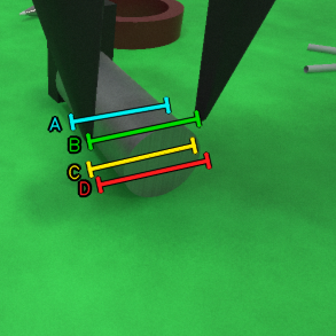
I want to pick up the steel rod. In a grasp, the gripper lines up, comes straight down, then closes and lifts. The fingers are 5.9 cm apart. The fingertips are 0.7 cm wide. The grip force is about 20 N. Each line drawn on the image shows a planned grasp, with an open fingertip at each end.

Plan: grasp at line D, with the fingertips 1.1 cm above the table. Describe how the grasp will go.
It swings in the fingers, since they grip too far from its center of mass.
